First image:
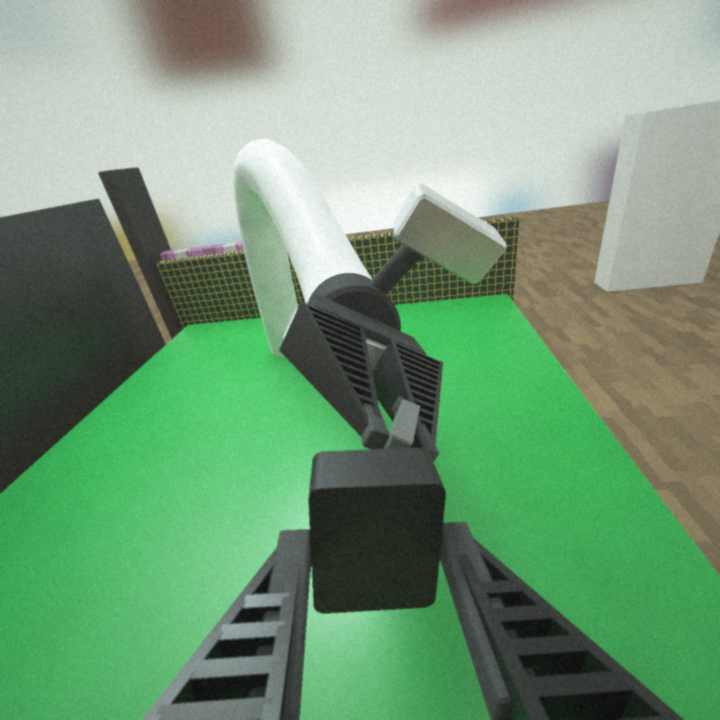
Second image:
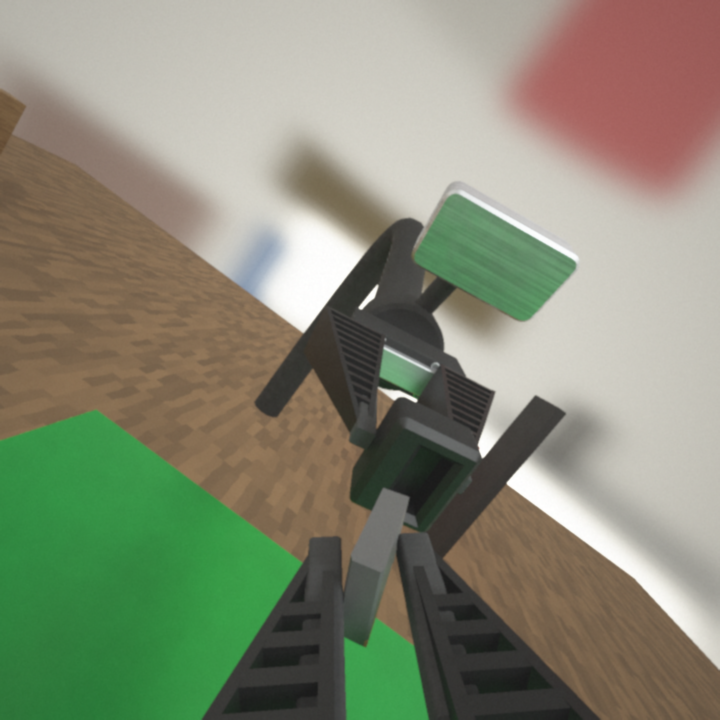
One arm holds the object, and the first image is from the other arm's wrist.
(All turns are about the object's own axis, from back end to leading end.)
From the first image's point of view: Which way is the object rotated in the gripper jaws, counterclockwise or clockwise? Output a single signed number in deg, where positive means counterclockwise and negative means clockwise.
10

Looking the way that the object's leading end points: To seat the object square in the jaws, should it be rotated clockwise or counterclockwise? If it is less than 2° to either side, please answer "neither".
Counterclockwise
